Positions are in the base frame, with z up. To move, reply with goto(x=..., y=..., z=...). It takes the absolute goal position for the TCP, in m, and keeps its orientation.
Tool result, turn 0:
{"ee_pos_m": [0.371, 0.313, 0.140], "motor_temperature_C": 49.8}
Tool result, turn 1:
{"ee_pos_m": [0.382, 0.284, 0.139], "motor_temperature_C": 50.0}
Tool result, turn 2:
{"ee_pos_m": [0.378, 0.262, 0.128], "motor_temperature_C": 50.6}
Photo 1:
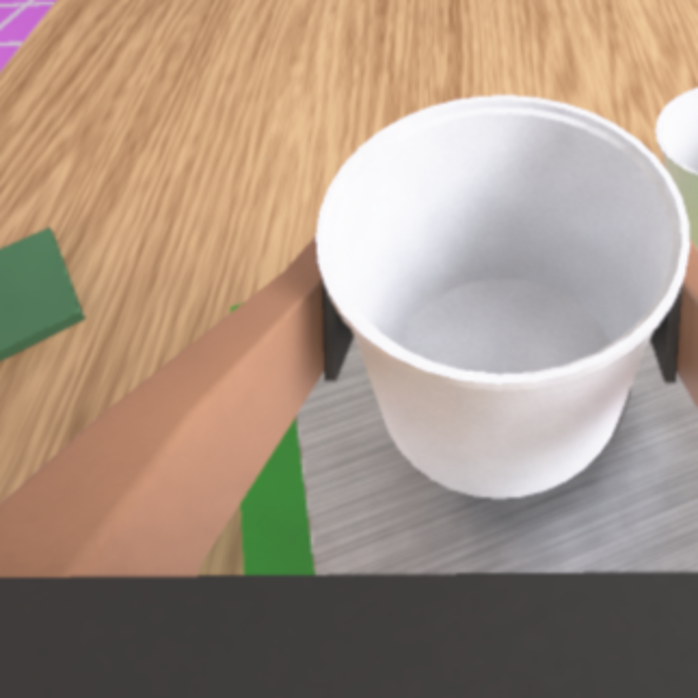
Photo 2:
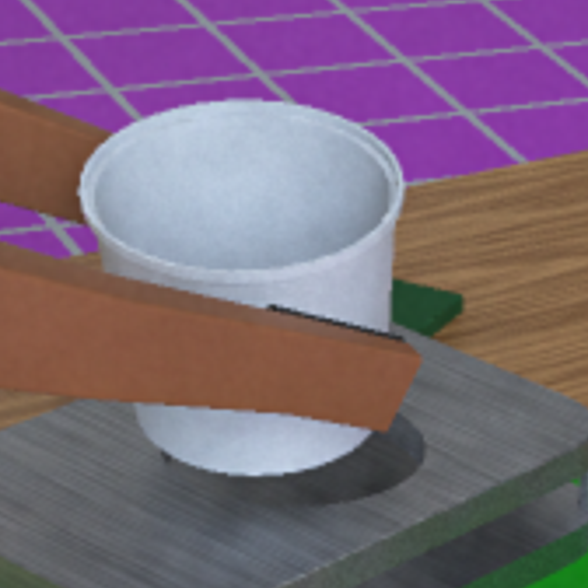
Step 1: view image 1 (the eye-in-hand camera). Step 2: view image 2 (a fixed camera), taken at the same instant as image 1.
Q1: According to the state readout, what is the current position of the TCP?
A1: [0.378, 0.262, 0.128]
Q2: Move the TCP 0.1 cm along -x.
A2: goto(x=0.377, y=0.262, z=0.128)
